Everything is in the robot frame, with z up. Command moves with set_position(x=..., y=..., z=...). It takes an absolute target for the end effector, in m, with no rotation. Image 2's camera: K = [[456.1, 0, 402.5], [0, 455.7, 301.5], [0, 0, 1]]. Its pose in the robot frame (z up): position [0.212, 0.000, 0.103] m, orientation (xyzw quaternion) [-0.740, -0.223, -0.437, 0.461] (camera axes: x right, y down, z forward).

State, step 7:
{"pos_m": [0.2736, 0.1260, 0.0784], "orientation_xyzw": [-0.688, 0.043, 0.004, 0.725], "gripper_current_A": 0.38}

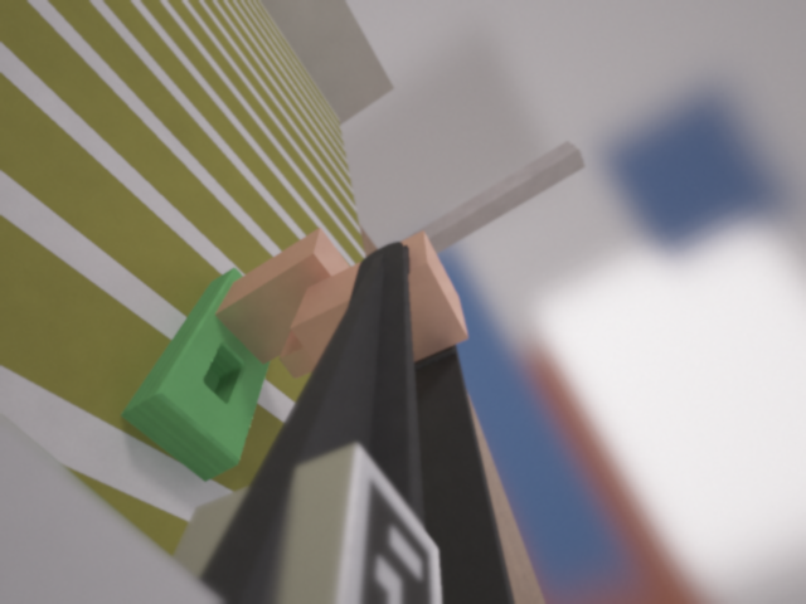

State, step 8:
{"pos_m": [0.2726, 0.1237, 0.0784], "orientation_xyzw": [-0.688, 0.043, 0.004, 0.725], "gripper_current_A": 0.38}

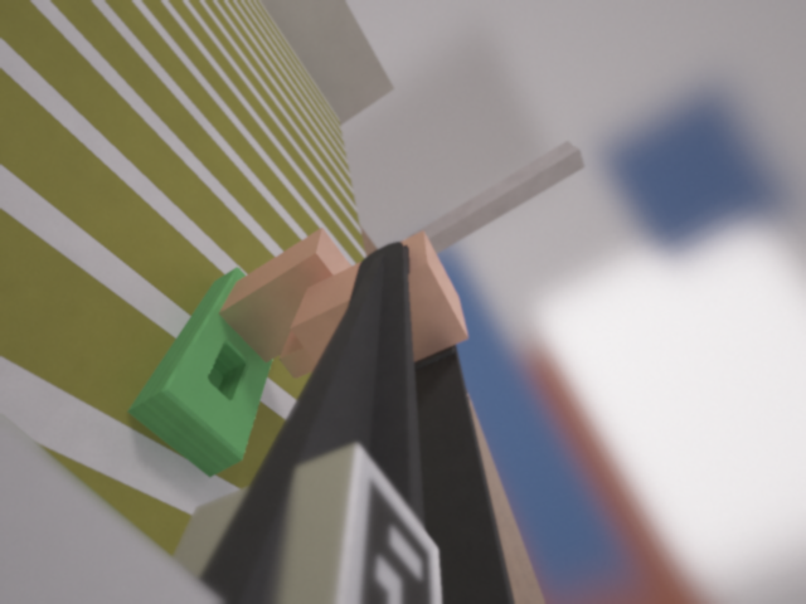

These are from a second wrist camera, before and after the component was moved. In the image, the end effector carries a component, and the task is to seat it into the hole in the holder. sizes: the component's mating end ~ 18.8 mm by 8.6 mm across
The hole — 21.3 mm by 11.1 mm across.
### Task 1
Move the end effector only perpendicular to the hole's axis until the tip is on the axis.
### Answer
set_position(x=0.2681, y=0.1272, z=0.0784)
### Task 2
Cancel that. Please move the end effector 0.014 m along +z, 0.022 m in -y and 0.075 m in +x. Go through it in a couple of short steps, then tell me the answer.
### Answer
Now at [0.2726, 0.1237, 0.0784]
Move by [0.0750, -0.0220, 0.0140]
x: 0.2726 + 0.0750 = 0.3476
y: 0.1237 - 0.0220 = 0.1017
z: 0.0784 + 0.0140 = 0.0924
=> set_position(x=0.3476, y=0.1017, z=0.0924)
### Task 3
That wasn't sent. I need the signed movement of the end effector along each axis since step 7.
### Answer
[-0.0010, -0.0023, 0.0000]
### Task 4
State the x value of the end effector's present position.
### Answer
0.2726
